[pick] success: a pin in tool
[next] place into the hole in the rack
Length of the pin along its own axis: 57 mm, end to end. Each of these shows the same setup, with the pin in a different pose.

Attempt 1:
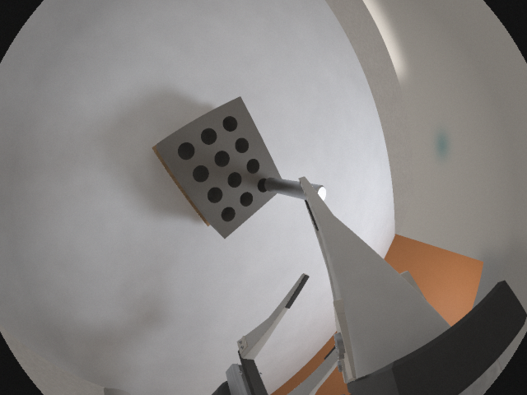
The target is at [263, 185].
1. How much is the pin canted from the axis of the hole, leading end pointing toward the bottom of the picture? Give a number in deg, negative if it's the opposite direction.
1.0
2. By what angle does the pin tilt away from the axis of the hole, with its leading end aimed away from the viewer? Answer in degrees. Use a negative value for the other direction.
-3.7
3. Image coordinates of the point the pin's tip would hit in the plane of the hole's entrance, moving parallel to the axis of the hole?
[266, 183]
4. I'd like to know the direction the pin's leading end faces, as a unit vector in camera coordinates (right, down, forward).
[-0.61, -0.17, 0.77]

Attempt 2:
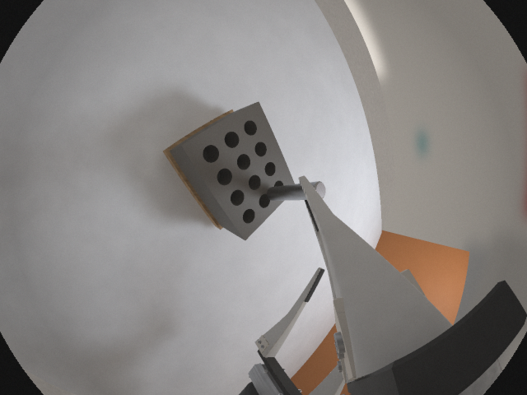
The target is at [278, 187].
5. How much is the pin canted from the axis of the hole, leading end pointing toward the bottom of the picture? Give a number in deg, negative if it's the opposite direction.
9.6
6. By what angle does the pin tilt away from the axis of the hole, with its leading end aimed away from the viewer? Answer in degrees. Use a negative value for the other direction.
7.8
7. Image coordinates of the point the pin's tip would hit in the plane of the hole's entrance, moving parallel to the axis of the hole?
[270, 193]
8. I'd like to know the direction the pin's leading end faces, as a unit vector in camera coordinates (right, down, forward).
[-0.55, 0.03, 0.83]

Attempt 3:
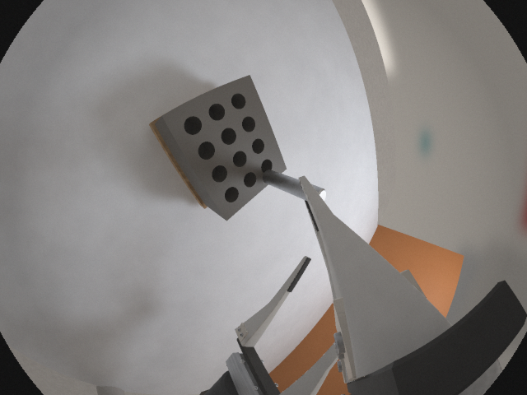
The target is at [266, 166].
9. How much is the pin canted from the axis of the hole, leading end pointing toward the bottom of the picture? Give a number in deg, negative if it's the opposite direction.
-4.8
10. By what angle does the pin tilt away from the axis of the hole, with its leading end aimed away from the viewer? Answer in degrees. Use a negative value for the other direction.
-3.3
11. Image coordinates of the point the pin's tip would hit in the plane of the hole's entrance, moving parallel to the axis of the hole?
[265, 175]
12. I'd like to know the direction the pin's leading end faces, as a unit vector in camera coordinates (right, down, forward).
[-0.65, -0.33, 0.68]

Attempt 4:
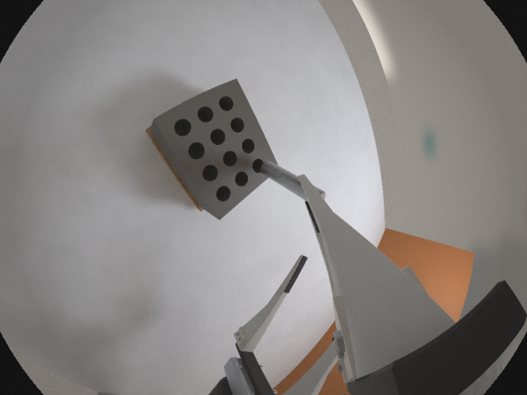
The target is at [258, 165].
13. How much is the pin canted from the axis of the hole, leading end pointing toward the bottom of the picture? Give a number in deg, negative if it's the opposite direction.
-20.5
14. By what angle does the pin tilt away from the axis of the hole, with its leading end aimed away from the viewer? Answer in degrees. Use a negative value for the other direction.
-12.7
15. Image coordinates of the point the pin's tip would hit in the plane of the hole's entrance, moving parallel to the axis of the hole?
[257, 166]
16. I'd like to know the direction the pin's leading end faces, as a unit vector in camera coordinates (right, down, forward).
[-0.70, -0.49, 0.52]

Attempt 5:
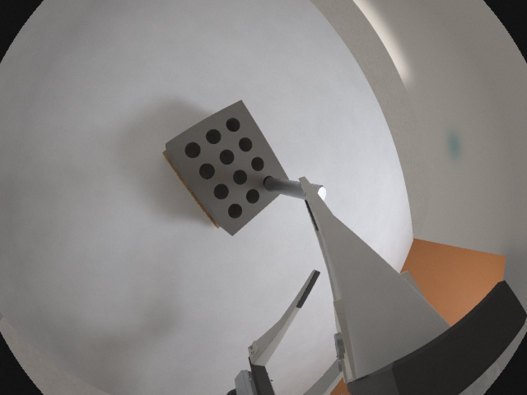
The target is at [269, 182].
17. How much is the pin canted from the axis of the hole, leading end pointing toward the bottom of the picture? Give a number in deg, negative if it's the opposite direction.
-5.9
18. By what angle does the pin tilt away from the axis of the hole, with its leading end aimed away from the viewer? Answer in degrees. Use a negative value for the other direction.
-9.0
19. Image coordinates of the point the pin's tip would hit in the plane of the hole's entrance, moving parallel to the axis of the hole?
[266, 184]
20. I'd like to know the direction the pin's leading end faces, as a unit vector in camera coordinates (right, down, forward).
[-0.61, -0.17, 0.77]

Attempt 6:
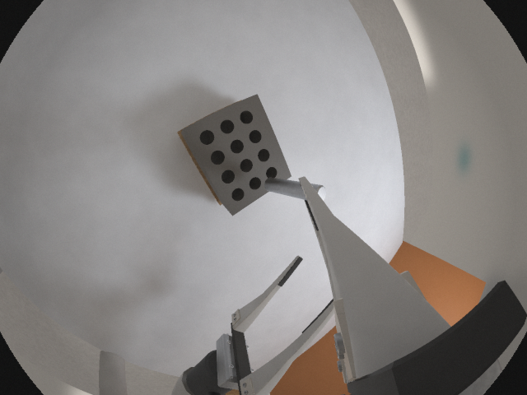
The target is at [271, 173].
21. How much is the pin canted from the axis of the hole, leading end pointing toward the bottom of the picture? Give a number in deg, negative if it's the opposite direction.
7.8
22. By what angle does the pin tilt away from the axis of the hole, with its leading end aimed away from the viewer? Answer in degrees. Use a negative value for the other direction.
-8.2
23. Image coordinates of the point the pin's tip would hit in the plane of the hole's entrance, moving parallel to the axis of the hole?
[258, 179]
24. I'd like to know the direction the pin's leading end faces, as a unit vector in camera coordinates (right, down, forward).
[-0.61, -0.17, 0.77]

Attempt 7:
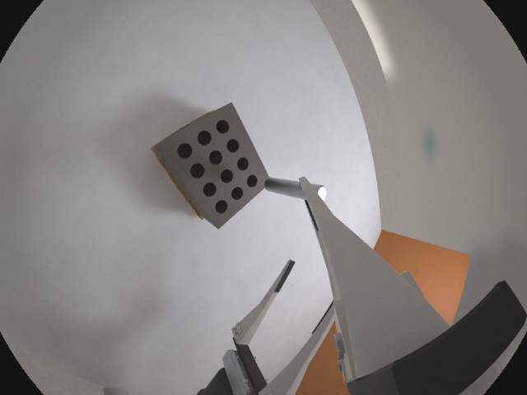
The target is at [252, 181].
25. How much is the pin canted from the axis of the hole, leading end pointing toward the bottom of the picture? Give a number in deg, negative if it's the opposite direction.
0.0
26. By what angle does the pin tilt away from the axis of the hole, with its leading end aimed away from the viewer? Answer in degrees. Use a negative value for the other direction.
0.0
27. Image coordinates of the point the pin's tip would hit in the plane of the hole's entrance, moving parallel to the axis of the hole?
[252, 181]
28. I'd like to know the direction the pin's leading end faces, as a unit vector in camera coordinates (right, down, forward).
[-0.61, -0.17, 0.77]
